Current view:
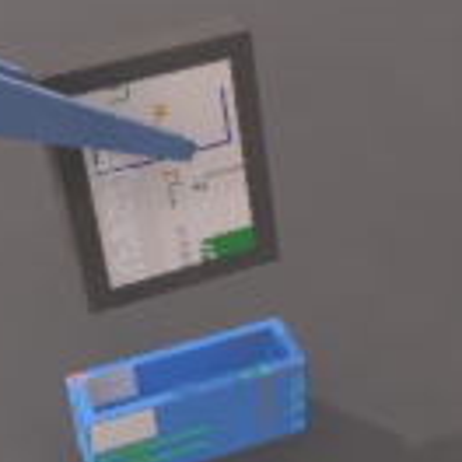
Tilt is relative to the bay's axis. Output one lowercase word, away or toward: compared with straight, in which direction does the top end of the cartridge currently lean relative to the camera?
away
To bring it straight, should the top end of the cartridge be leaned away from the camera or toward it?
Lean it 9 degrees toward the camera.
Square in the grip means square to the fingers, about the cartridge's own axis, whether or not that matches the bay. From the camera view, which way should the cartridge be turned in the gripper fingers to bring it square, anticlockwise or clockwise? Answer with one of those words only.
anticlockwise
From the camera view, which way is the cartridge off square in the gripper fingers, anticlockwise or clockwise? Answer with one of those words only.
clockwise
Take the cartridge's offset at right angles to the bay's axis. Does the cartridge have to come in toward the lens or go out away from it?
in
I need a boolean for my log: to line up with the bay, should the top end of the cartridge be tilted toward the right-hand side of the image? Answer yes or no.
yes
